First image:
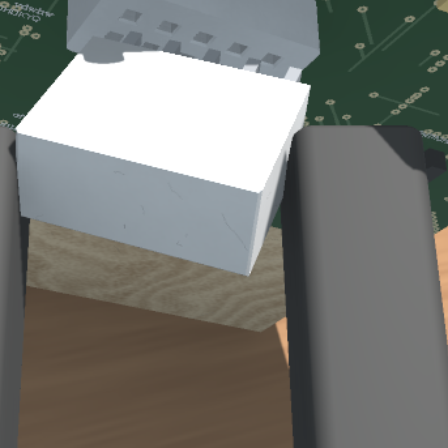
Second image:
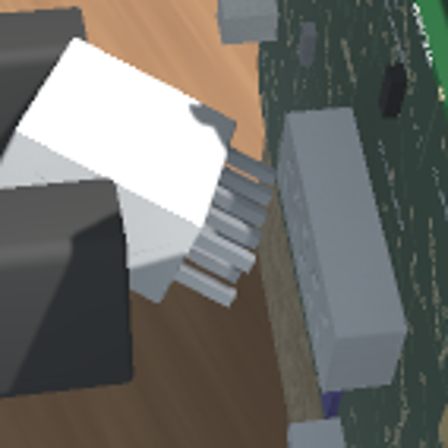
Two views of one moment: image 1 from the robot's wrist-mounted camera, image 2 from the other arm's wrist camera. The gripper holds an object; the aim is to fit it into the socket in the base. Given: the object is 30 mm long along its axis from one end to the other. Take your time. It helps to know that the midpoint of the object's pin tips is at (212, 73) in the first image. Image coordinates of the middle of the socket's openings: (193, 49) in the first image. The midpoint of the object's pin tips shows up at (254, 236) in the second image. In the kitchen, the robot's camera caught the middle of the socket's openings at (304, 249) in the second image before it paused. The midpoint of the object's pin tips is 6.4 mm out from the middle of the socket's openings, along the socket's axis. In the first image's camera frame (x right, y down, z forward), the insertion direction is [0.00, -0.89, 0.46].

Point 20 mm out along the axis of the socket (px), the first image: (196, 185)
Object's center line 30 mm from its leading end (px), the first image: (132, 203)
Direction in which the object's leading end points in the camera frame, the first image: [0.31, -0.54, 0.78]
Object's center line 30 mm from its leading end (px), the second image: (28, 118)
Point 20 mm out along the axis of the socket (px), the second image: (138, 267)
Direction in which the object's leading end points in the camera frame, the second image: [0.89, 0.46, -0.03]
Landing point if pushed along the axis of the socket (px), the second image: (307, 230)
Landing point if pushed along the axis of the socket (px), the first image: (211, 31)
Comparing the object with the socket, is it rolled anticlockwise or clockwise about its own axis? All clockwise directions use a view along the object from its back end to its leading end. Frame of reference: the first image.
Anticlockwise
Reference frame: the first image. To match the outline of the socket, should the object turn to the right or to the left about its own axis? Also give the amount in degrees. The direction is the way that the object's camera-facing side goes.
Right, 27°
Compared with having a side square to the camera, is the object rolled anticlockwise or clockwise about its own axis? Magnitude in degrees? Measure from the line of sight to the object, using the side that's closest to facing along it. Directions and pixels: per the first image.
Anticlockwise, 22°
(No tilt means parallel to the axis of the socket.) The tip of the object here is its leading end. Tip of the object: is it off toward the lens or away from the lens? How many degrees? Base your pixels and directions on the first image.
Away from the lens, 28°
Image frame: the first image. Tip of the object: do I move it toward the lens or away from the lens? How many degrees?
Toward the lens, 28°
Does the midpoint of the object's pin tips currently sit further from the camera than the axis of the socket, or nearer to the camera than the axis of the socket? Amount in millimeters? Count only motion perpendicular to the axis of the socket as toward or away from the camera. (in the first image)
Nearer, 3.9 mm
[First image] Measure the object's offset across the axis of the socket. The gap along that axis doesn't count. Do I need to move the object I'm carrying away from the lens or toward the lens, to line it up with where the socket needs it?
I need to move it away from the lens.
